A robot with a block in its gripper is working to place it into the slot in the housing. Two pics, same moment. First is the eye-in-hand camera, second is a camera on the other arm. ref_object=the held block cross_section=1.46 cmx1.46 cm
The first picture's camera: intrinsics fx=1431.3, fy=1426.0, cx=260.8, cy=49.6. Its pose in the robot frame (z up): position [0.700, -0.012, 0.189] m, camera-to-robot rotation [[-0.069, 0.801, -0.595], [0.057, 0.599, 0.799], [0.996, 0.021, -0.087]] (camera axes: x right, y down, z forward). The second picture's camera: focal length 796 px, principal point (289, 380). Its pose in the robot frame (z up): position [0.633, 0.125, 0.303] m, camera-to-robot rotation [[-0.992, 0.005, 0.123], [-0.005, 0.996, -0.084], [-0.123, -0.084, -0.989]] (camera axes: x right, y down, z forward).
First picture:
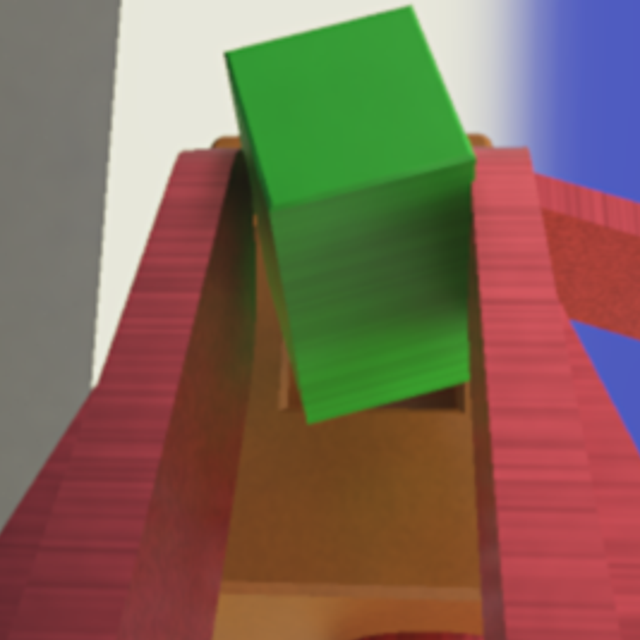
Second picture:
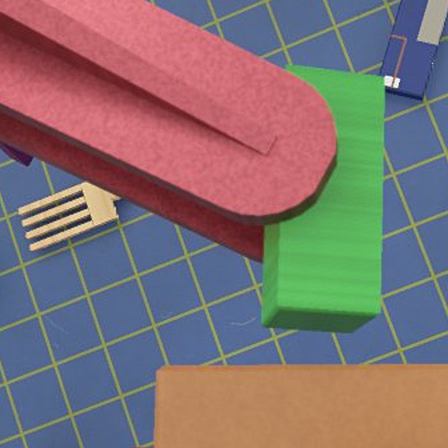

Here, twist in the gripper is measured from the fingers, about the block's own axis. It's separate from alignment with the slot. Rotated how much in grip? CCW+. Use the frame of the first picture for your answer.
+17°
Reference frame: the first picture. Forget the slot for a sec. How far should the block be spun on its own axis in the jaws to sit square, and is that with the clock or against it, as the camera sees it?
17 degrees with the clock
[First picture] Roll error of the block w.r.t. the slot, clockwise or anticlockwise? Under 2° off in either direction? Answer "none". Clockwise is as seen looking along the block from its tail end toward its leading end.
Anticlockwise
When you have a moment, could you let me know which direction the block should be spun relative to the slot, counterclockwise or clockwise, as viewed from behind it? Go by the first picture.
Clockwise
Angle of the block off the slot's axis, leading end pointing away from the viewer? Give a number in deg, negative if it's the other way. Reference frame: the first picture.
-1
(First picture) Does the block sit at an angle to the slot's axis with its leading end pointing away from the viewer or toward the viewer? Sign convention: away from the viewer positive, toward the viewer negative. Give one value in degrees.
-1
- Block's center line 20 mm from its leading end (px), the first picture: (354, 215)
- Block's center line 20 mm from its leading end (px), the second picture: (321, 191)
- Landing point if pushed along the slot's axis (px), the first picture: (369, 368)
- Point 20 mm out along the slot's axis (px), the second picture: (347, 242)
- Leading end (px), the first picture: (365, 331)
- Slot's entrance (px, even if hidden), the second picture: (346, 376)
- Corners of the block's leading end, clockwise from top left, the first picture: (268, 283), (418, 243), (469, 382), (308, 426)
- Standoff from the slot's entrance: 8.0 mm
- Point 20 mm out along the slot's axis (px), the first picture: (363, 224)
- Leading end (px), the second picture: (317, 322)
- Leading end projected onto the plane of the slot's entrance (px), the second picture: (317, 376)
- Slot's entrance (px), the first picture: (372, 327)
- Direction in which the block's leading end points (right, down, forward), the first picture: [0.10, 0.62, 0.78]
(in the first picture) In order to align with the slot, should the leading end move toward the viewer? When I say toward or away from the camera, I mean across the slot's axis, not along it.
No
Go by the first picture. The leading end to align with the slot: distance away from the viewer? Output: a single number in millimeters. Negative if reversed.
4.2
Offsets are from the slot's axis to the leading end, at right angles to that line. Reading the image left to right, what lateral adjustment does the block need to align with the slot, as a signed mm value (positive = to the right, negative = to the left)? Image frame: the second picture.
+4.3 mm
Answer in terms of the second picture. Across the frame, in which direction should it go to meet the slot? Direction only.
right
